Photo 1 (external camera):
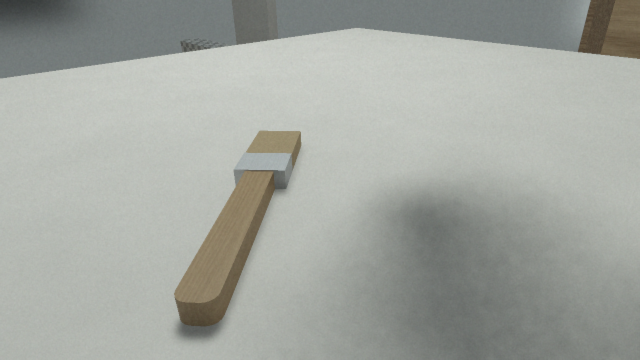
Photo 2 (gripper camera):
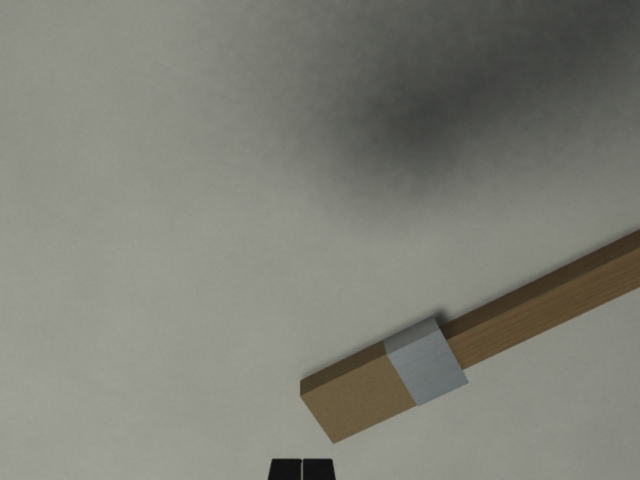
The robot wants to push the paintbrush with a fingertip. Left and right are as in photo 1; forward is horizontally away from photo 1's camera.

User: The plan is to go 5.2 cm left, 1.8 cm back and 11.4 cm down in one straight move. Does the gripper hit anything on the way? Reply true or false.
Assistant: true
